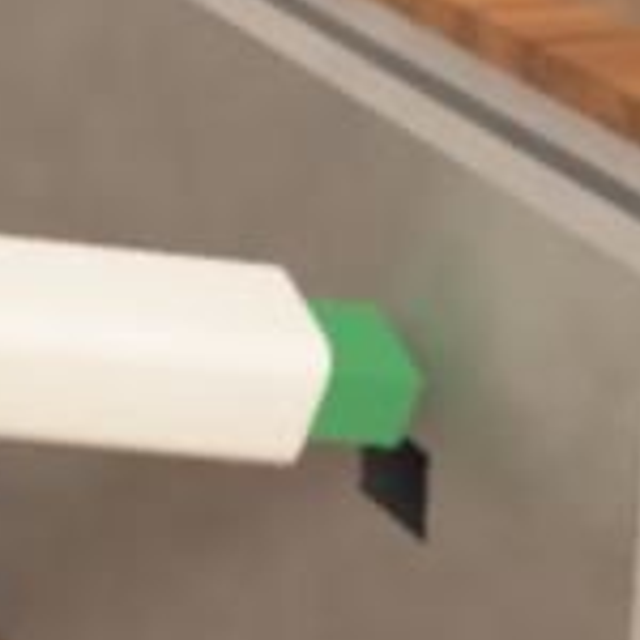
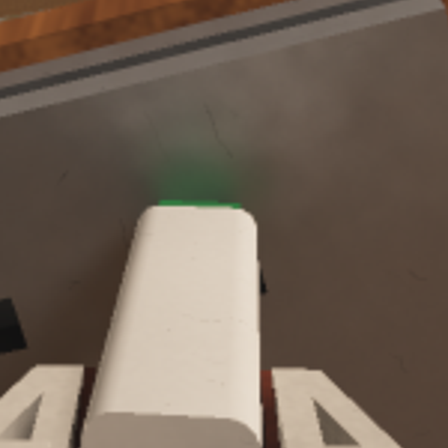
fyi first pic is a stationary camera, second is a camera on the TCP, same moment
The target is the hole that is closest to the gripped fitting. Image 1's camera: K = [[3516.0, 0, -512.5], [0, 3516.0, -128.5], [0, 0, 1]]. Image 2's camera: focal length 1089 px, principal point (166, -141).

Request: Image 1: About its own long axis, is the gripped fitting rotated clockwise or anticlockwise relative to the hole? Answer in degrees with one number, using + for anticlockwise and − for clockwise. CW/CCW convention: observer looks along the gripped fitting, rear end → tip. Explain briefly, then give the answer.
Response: Across its tip, its midline runs from (375, 406) to (400, 345)
Matched to the hole, that would run from (380, 411) to (396, 340)
So it's rolled about 16° clockwise
Answer: -16
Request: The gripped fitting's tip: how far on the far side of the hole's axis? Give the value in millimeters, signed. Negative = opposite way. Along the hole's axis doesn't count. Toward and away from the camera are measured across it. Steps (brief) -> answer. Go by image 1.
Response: Image 1: tip at (388, 375), hole at (394, 472)
Image 2: tip at (200, 224), hole at (216, 277)
Let g be the gap along the axis, d the offset away from image 1's camera, and s the offset downward in image 1
s ≈ -6.1 mm
In image 1 it looks -0.5 mm out along the axis: 0.9 g + 0.43 d + 0.01 s = -0.5
In image 2 it looks -1.4 mm across the axis (right is positive): -0.81 d + 0.58 s = -1.4
Solving: g = 0.8 mm, d = -2.6 mm
Answer: -2.6
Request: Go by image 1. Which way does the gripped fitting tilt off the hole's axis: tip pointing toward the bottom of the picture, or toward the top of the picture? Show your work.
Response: Tip at (388, 375)
20 mm back along its center line: (96, 346)
If it were straight, that would be at (90, 402)
The difference has a component of 54.6 px toward the top of the picture
At about 16.33 px/mm, that's 54.6 / 16.33 = 3.3 mm
Its rear end leans asin(3.3 / 20) = 9° that way, so its tip points toward the bottom of the picture
Answer: down
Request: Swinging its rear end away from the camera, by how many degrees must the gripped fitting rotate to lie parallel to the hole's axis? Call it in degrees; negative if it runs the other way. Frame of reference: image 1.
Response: 3
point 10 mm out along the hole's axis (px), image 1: (247, 486)
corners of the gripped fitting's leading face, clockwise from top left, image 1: (377, 310), (423, 381), (398, 443), (353, 370)
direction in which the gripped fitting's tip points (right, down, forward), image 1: [0.96, 0.12, 0.23]
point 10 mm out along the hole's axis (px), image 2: (219, 340)
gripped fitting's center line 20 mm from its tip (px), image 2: (189, 317)
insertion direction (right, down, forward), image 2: [0.02, -0.21, 0.98]
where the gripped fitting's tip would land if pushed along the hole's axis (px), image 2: (199, 220)
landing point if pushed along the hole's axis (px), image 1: (399, 374)
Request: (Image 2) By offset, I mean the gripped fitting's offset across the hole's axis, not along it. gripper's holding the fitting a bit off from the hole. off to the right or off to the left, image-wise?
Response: to the left
